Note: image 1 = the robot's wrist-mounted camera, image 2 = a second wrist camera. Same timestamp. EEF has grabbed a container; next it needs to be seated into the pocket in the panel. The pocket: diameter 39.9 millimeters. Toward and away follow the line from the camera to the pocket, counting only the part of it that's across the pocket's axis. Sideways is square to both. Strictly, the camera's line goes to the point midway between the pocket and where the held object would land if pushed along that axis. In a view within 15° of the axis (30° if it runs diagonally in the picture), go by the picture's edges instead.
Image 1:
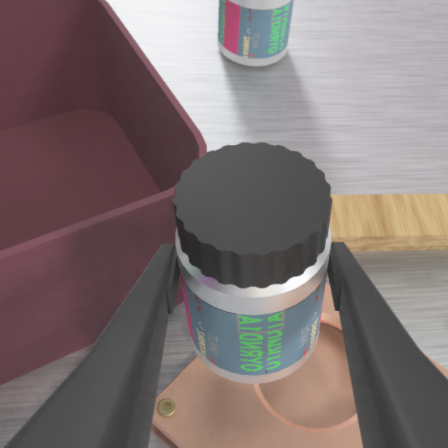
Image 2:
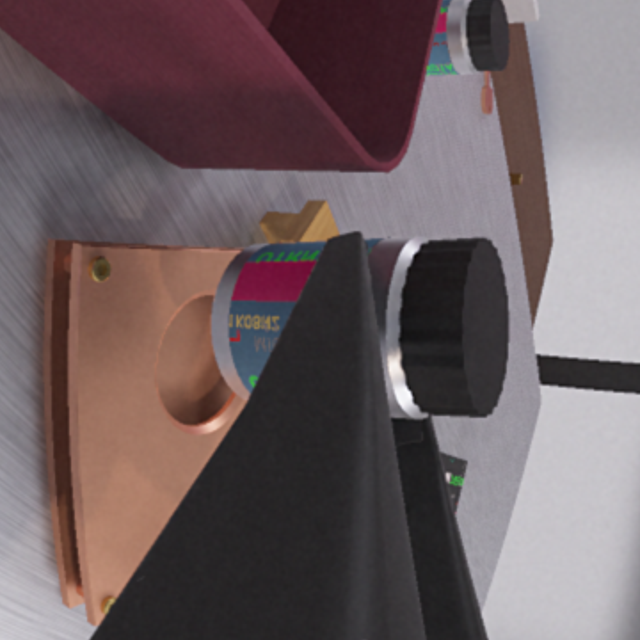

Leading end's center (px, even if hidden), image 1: (254, 327)
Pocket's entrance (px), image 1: (314, 368)
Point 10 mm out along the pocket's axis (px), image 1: (319, 355)
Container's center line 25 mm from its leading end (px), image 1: (254, 277)
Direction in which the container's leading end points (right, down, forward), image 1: [-0.03, 0.68, 0.73]
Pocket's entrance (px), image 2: (209, 362)
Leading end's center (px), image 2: (257, 323)
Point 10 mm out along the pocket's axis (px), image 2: (235, 369)
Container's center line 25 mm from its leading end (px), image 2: (347, 326)
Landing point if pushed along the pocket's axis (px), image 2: (177, 306)
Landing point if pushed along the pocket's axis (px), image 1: (248, 366)
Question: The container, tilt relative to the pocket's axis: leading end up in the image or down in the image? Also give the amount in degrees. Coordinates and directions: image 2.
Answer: 6° down
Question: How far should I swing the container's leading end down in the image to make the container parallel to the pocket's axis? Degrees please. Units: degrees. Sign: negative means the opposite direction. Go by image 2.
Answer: -6
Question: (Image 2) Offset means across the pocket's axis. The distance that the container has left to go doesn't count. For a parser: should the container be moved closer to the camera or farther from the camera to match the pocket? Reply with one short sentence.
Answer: It should be moved farther from the camera.
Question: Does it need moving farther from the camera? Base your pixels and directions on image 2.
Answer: Yes.
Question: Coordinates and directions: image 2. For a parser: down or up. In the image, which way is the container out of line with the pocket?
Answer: up
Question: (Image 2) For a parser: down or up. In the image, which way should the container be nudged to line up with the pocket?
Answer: down
